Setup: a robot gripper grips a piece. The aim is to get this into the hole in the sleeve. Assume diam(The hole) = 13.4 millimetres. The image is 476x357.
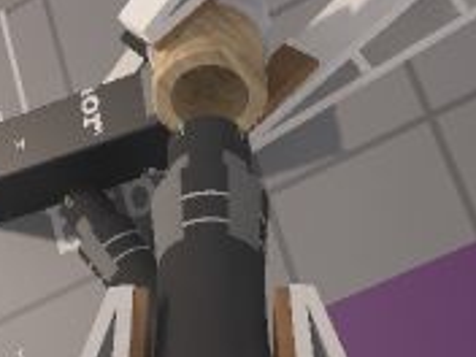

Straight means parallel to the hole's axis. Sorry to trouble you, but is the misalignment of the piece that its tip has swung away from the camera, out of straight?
No

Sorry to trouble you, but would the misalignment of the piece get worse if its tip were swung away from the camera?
No

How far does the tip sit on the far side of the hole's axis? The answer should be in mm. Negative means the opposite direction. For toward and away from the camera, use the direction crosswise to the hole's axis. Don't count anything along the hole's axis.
-2.1

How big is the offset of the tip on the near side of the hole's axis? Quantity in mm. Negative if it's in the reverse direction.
2.1

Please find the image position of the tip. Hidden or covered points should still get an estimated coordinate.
(209, 145)

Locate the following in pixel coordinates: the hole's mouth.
(209, 97)

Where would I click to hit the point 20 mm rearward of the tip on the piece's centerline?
(210, 232)

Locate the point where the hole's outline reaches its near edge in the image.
(209, 64)

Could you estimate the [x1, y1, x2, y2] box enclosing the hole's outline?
[170, 64, 248, 129]

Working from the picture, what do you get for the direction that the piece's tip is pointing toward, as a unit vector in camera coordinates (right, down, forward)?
[0.04, -0.60, 0.80]

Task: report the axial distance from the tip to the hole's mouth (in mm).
16.9

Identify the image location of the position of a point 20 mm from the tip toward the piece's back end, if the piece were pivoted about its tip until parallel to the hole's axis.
(210, 226)

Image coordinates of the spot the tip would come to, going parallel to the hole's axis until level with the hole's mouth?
(208, 87)

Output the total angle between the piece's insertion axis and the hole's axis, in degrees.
3
